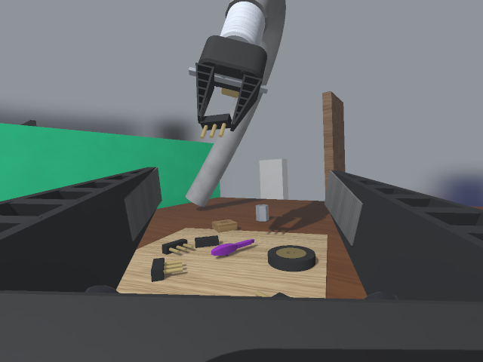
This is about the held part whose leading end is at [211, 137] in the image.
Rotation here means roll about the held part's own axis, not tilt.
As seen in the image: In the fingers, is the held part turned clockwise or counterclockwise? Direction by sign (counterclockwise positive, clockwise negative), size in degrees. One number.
23
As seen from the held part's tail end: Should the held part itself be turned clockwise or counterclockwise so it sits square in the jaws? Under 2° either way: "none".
Counterclockwise
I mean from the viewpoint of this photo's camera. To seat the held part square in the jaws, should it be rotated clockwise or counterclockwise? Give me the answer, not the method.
Clockwise
